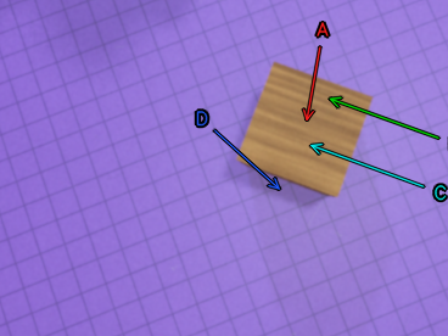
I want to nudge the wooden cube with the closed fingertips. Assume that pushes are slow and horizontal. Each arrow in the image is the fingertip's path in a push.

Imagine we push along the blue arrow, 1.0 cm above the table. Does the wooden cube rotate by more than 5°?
Yes.
